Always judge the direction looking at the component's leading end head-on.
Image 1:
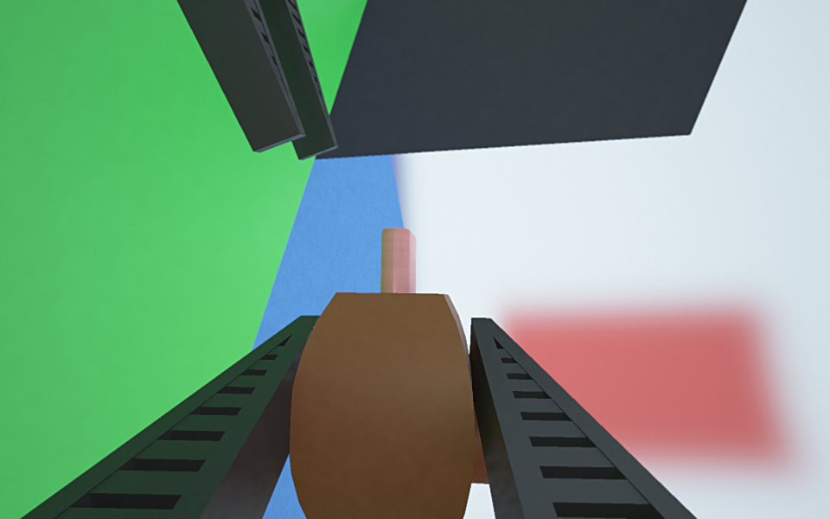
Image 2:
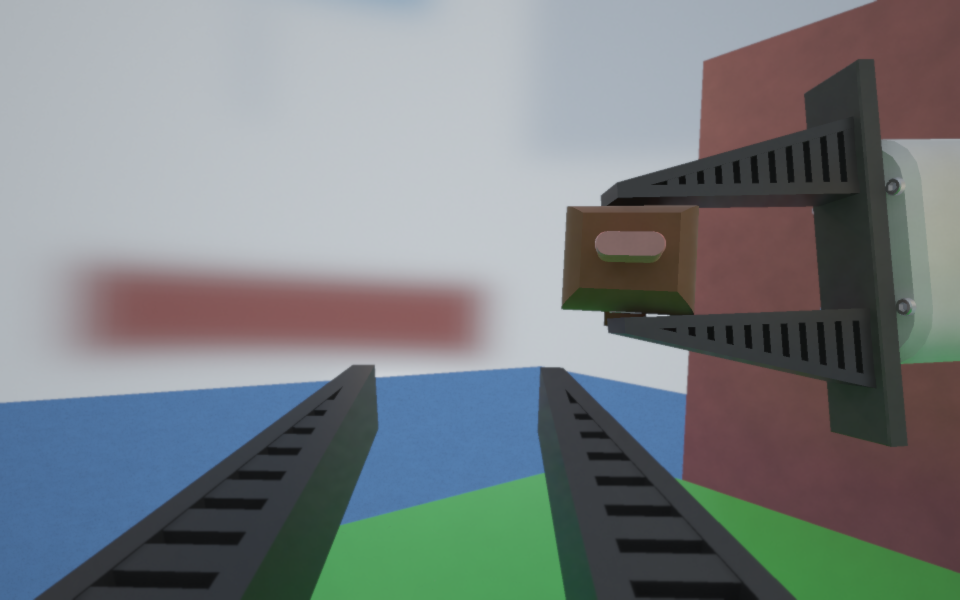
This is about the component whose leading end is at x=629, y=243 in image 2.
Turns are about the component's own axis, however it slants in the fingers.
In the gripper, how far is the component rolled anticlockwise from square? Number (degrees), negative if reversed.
-6
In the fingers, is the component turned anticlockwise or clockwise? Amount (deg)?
Clockwise, 6 deg
